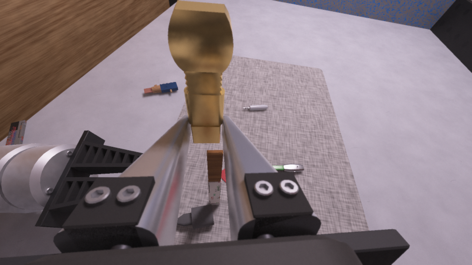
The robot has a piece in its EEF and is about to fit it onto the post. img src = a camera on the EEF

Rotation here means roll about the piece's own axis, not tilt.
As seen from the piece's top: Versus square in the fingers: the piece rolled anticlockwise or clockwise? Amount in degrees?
1° clockwise
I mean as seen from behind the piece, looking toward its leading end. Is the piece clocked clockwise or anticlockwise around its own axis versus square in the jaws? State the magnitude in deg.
1° clockwise
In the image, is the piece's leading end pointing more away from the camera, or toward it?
Away
